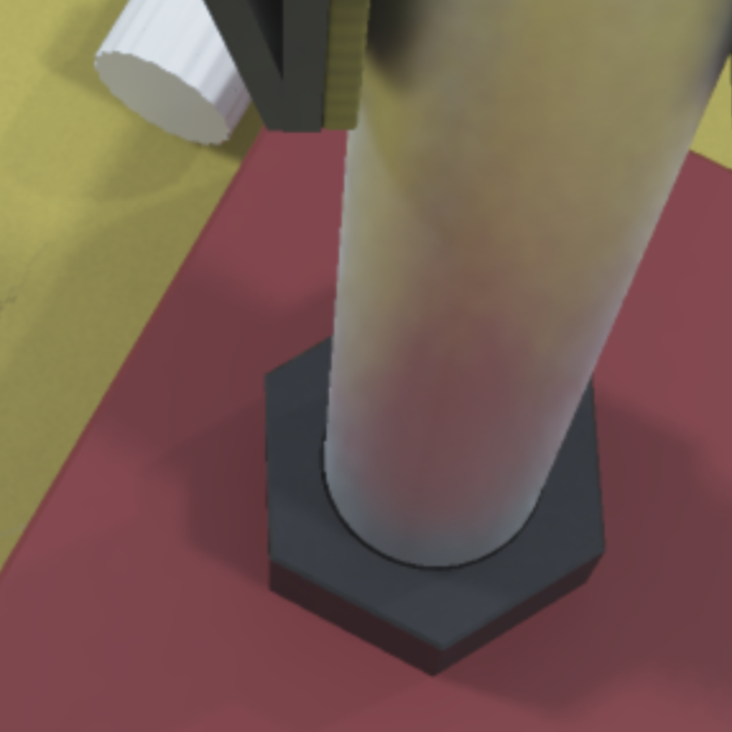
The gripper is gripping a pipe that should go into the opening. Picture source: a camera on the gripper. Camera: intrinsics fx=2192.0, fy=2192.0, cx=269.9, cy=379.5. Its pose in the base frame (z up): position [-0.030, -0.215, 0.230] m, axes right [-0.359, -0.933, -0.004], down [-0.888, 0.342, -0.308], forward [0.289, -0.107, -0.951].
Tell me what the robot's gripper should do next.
It's lined up and straight, so slide it straight in.
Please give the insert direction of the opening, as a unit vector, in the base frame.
[0.00, 0.00, -1.00]
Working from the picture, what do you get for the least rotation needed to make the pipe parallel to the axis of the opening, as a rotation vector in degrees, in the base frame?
[0, 0, 0]
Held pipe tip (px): (434, 459)
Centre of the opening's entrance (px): (433, 459)
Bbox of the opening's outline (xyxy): [320, 353, 546, 569]
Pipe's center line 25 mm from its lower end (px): (455, 371)
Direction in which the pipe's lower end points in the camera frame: [0.00, 0.31, 0.95]
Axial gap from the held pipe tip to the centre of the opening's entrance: 1.4 mm
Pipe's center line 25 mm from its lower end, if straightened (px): (455, 372)
